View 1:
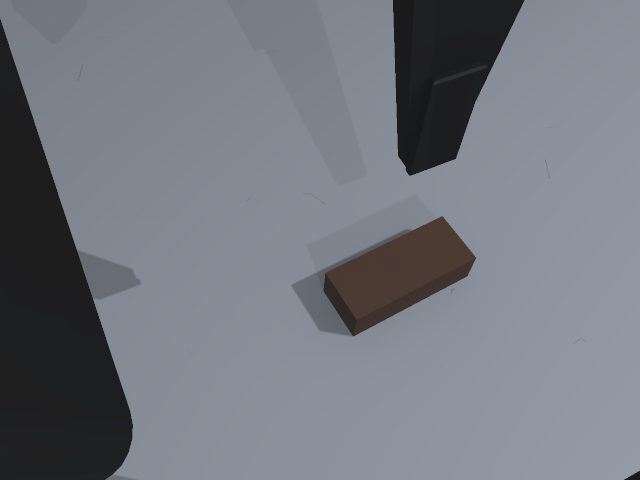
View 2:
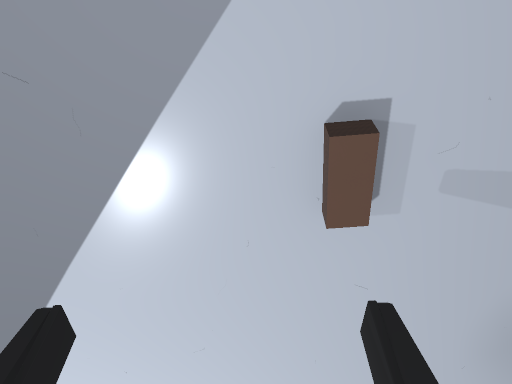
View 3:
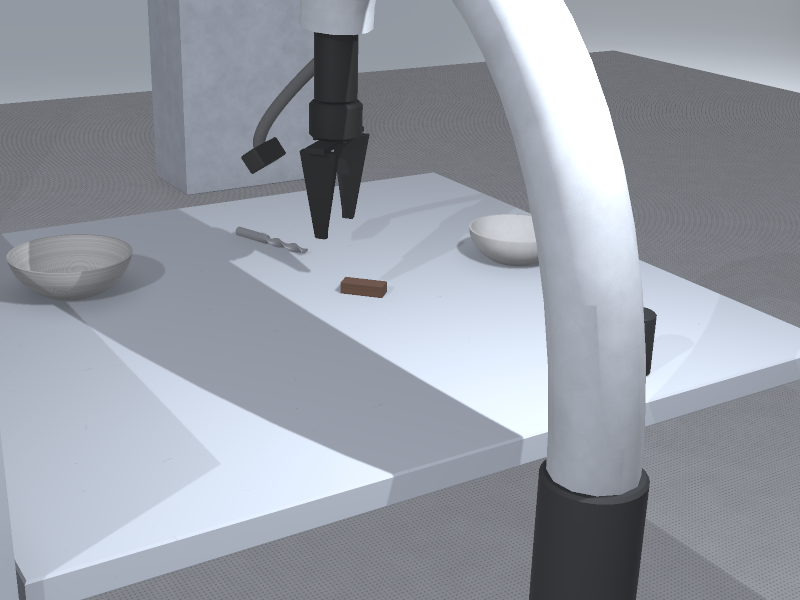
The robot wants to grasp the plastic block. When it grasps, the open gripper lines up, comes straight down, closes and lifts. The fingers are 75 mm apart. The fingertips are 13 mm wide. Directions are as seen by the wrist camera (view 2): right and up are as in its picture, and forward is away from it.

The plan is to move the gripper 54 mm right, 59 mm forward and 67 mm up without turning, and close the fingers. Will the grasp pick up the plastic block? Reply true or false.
false

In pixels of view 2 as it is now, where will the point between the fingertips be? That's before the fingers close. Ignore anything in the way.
(361, 106)

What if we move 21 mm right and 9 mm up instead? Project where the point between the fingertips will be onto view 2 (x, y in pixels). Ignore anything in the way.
(298, 282)

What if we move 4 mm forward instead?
(218, 313)

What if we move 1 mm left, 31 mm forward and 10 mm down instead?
(224, 316)

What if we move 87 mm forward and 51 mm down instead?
(236, 362)

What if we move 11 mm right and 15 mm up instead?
(261, 260)

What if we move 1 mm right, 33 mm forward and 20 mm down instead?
(228, 343)

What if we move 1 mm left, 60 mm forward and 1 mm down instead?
(230, 272)
